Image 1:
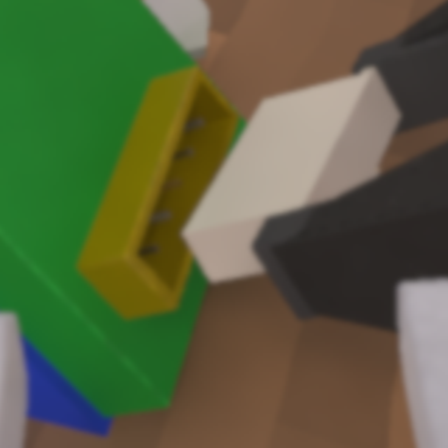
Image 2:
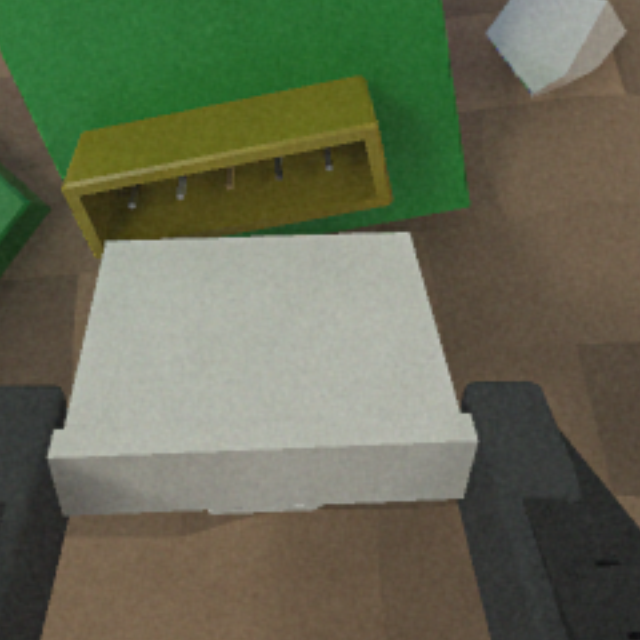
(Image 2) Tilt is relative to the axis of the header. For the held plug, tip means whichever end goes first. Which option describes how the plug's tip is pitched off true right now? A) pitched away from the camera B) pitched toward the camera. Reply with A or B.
B
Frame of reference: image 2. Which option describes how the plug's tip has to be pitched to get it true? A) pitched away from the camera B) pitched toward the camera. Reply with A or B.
A
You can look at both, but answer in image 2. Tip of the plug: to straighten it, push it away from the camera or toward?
Away
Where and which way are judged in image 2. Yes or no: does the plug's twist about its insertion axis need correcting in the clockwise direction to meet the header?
No
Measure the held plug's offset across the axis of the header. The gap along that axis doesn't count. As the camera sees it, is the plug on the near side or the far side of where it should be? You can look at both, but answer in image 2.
the far side
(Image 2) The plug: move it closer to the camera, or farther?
Closer
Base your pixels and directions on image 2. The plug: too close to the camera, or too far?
Too far
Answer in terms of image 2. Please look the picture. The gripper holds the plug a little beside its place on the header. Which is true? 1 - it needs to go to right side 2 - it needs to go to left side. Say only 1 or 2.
2
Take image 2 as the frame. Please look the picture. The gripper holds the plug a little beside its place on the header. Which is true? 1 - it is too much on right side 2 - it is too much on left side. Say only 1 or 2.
1
